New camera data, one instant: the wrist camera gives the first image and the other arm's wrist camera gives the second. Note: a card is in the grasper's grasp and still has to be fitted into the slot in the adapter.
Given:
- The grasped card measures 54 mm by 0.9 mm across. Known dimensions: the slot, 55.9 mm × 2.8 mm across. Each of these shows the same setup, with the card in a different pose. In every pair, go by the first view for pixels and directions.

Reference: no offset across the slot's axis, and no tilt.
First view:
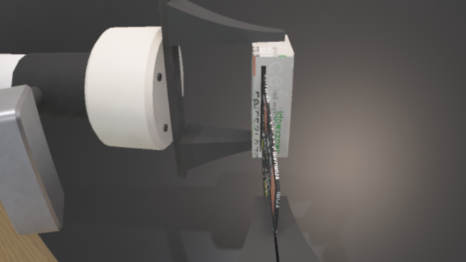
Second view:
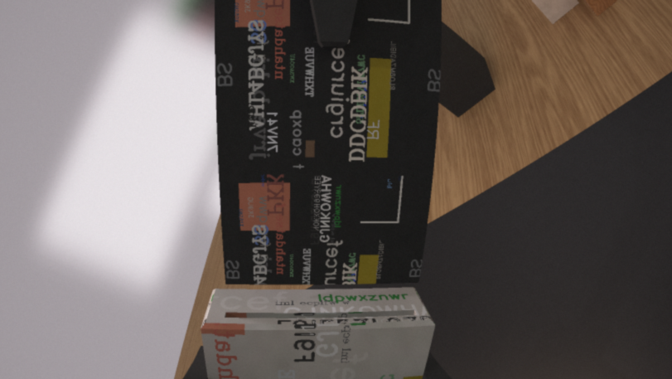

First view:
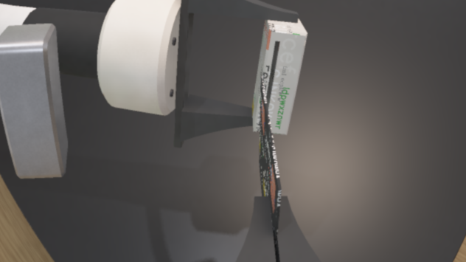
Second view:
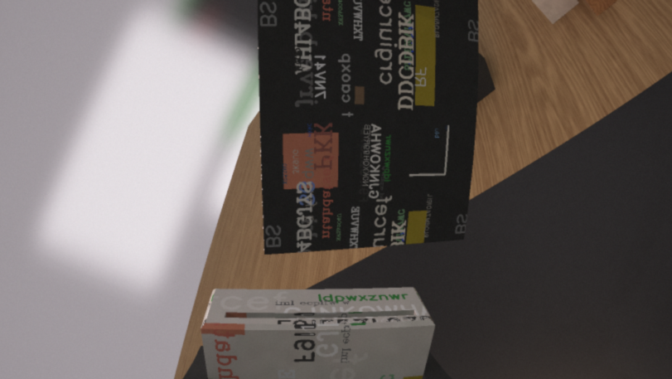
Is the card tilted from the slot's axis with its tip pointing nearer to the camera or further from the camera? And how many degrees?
Further, 1 degree
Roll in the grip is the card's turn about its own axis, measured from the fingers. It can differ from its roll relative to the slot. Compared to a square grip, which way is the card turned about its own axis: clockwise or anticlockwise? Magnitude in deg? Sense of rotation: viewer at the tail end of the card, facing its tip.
0 degrees
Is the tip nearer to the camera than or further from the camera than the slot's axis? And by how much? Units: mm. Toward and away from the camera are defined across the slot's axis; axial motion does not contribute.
Further, 9.6 mm
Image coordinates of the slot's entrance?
[270, 86]
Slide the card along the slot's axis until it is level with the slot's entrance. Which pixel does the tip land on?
[259, 102]

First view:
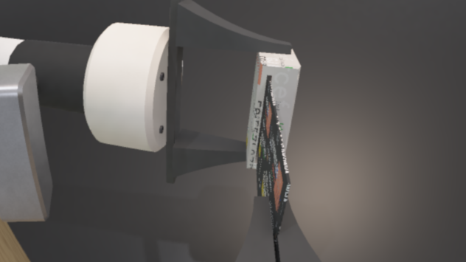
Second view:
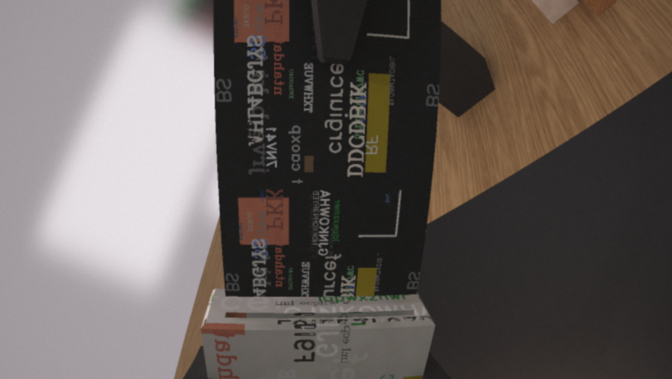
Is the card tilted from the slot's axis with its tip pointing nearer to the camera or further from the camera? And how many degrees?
0 degrees
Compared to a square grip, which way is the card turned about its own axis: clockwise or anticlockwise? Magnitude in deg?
Clockwise, 6 degrees
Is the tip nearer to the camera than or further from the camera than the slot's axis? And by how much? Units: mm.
Nearer, 0.3 mm
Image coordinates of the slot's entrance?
[262, 122]
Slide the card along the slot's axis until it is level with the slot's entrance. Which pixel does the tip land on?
[262, 121]
